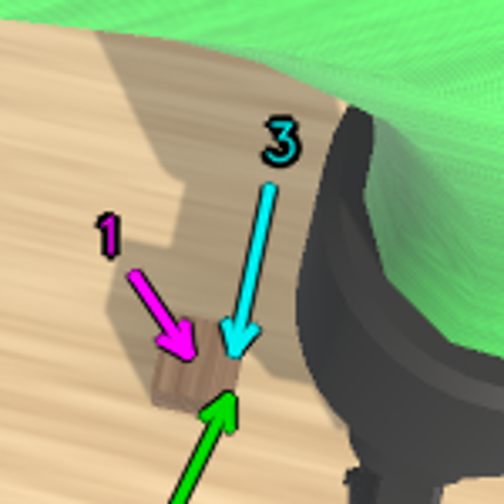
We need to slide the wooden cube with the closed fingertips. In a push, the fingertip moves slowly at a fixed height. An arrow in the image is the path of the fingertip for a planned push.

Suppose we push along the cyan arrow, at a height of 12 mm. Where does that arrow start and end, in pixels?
From [269, 187] to [234, 352]

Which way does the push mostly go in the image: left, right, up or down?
down

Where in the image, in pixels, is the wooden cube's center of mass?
[198, 367]

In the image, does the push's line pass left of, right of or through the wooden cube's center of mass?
Right of it

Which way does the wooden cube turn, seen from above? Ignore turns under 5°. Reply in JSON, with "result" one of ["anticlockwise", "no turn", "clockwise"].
{"result": "clockwise"}
